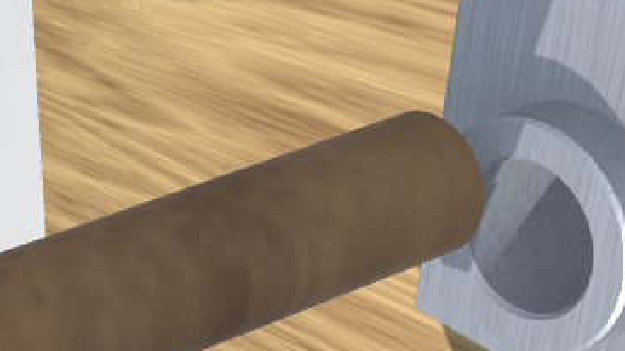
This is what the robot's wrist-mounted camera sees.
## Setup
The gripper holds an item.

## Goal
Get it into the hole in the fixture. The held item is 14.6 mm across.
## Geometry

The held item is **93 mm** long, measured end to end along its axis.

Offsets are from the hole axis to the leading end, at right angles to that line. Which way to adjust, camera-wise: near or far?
Near.

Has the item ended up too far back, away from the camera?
Yes

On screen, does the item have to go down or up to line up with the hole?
Down

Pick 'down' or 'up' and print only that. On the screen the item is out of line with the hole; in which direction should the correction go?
down
